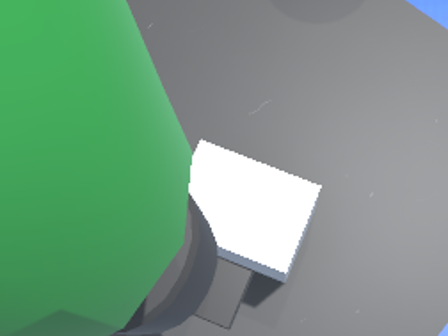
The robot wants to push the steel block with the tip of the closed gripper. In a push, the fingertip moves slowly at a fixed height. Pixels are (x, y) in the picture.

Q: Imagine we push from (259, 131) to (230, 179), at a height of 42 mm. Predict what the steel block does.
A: It slides, and turns counterclockwise by about 10° (seen from above).
